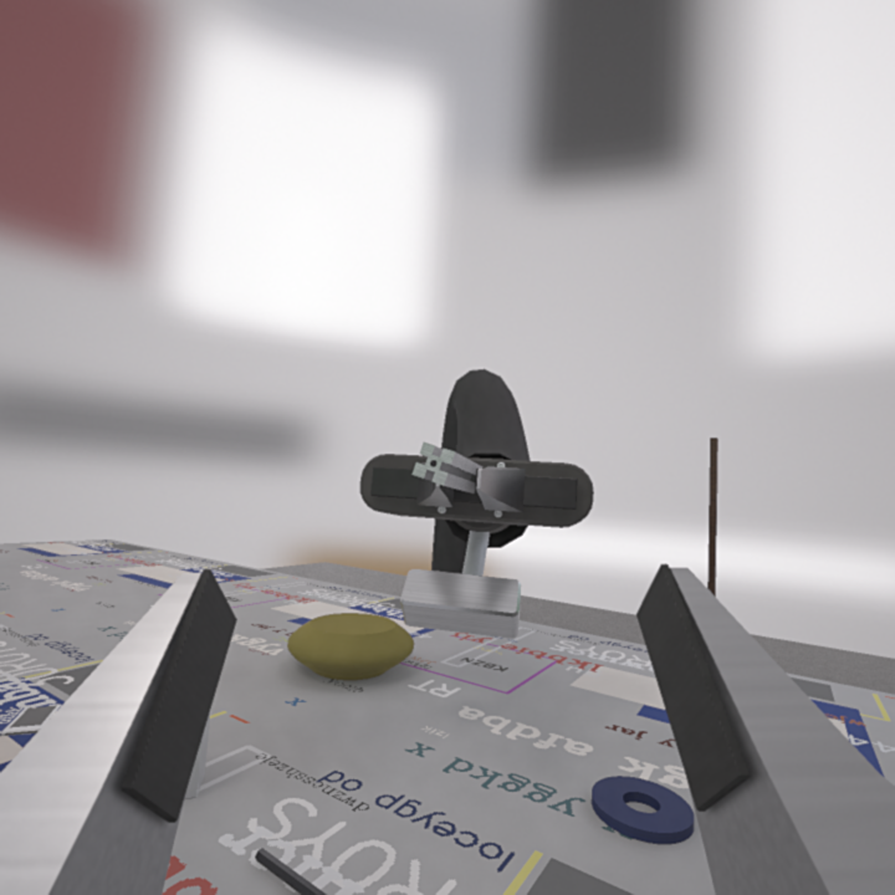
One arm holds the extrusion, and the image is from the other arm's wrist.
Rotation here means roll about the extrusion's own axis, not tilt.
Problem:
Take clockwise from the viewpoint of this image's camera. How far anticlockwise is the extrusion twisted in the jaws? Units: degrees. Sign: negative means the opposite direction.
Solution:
-15.4
